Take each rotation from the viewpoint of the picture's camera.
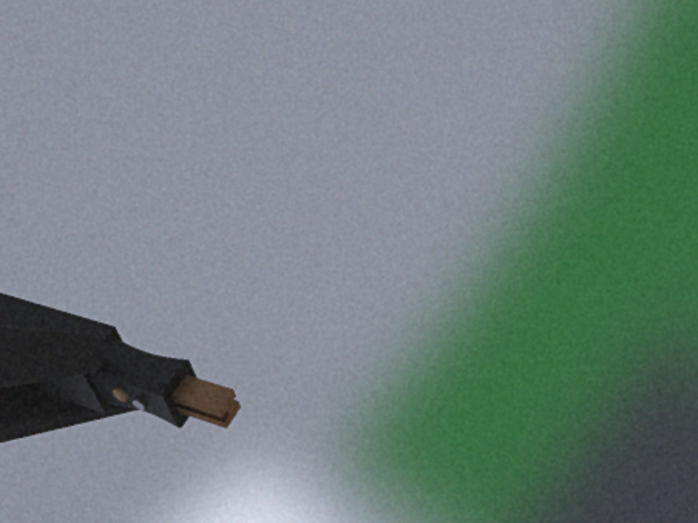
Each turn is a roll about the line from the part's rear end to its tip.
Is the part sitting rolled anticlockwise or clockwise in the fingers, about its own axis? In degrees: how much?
15 degrees clockwise
